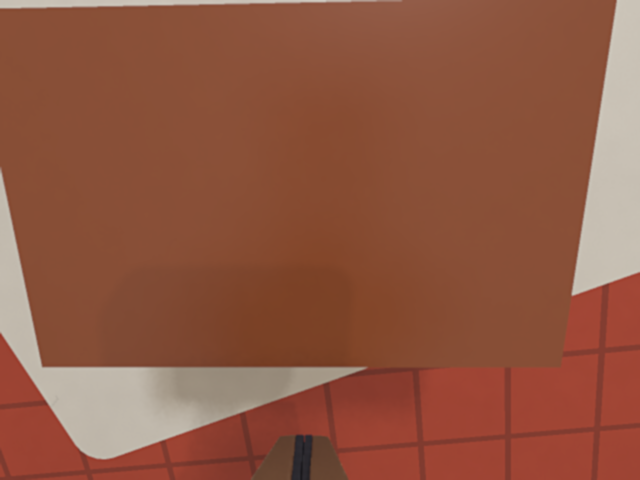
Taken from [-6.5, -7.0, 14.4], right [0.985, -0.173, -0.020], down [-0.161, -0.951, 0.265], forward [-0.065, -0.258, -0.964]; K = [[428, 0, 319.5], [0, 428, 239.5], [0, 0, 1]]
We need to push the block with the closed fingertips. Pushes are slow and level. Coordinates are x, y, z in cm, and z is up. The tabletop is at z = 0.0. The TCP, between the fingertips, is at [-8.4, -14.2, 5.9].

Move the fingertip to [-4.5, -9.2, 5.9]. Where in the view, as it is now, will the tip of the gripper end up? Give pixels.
[444, 214]

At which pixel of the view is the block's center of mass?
[305, 176]

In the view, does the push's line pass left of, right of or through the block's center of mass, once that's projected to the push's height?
Right of it

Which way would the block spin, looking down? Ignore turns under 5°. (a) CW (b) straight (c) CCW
c
